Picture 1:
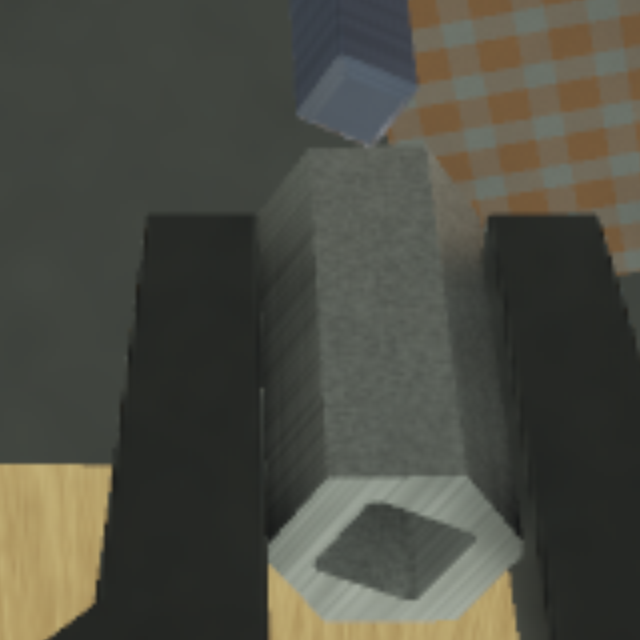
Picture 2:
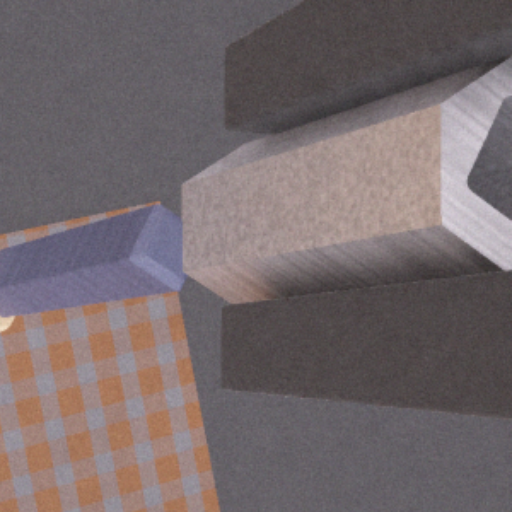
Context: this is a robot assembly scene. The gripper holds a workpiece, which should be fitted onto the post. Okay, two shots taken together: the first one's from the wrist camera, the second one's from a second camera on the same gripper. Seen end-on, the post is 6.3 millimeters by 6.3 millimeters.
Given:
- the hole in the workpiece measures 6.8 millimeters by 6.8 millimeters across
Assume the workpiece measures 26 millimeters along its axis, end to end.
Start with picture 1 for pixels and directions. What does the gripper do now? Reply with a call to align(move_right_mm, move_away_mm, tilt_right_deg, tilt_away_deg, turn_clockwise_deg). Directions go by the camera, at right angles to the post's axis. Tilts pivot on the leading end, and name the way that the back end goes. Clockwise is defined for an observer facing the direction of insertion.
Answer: align(0.1, -0.1, 0, 0, 0)

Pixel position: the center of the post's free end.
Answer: (357, 110)

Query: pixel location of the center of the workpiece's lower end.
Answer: (365, 216)

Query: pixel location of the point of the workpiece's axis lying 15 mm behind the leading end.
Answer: (380, 396)

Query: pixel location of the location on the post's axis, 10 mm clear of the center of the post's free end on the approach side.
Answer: (366, 213)

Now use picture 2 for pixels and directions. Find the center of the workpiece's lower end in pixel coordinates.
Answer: (244, 229)

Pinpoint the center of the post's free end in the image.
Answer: (173, 246)

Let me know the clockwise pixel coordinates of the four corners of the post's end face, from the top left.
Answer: (164, 207), (206, 236), (183, 284), (140, 256)

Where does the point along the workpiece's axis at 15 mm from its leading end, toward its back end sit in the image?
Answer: (383, 198)

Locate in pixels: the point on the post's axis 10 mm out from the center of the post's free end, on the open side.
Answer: (243, 230)

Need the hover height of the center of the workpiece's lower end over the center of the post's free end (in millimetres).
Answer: 10.2

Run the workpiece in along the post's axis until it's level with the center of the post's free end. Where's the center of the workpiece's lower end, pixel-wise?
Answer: (172, 245)

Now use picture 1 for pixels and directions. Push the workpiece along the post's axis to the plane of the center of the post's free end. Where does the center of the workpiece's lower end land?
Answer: (356, 111)

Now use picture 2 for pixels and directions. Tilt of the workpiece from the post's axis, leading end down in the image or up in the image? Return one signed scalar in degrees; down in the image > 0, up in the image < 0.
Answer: 0

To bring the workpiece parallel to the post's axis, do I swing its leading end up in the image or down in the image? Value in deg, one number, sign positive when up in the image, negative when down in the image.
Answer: 0

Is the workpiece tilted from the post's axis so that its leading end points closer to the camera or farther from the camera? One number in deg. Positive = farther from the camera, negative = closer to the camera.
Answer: 0

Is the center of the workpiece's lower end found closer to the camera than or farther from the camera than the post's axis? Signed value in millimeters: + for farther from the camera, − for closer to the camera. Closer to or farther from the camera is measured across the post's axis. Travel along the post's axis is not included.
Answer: -0.1
